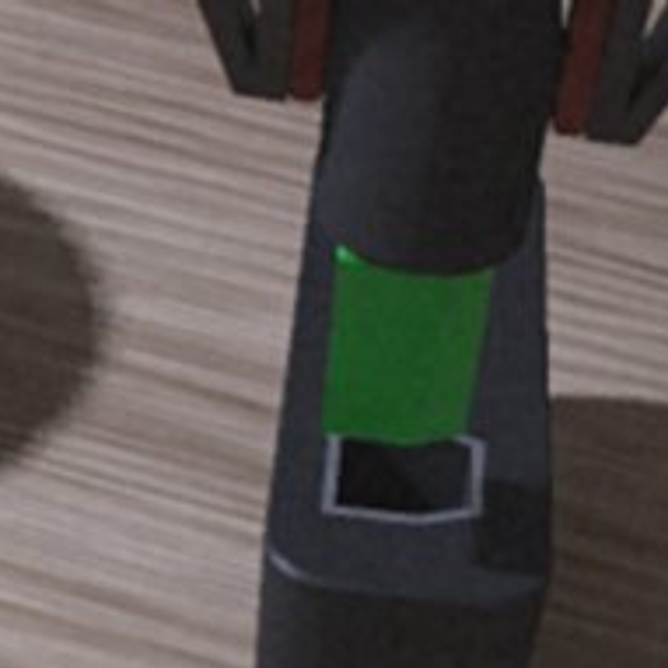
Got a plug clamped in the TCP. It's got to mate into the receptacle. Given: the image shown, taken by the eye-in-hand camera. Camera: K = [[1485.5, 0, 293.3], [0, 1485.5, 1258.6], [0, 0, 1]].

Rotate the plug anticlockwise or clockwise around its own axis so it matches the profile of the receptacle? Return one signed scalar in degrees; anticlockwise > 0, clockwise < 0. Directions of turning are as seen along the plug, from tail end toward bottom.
0
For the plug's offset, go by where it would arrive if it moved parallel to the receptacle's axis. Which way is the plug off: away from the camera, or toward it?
toward
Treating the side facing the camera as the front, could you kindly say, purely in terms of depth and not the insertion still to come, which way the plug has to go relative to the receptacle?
Toward the back
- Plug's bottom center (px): (395,396)
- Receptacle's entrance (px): (405,469)
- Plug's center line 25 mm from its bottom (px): (447,26)
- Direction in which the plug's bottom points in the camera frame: [-0.08, 0.48, 0.88]
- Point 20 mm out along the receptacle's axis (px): (442,222)
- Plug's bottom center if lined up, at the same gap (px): (422,355)
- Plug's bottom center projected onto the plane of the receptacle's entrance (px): (379,510)
